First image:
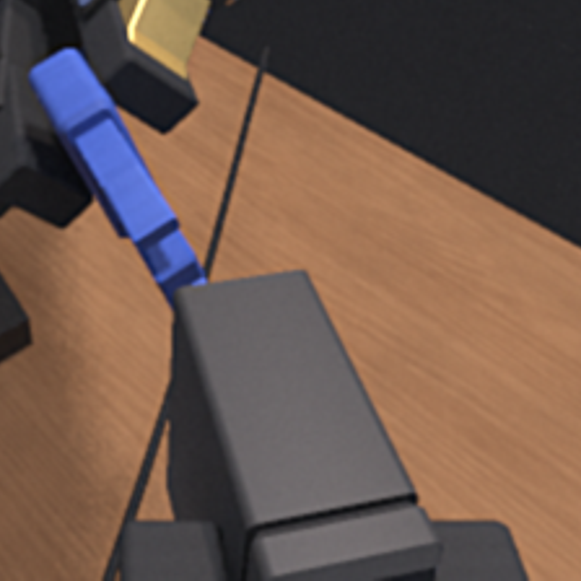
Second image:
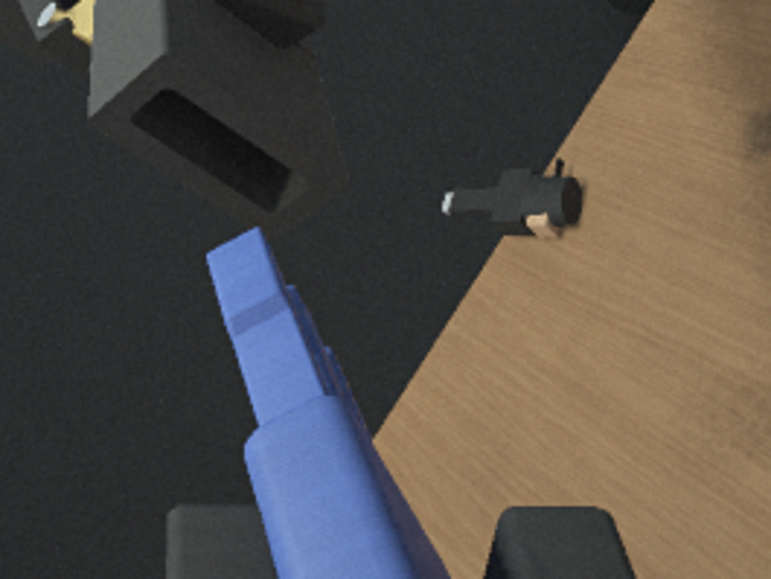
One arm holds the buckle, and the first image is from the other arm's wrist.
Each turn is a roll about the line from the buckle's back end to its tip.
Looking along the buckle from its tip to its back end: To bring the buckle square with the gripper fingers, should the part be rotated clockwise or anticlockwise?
anticlockwise
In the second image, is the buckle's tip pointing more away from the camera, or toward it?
away
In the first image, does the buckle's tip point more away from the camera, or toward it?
toward
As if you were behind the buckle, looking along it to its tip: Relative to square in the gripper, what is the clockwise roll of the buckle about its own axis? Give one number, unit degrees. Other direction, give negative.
-26.1
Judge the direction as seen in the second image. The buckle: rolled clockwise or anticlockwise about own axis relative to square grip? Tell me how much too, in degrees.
anticlockwise, 26.1°
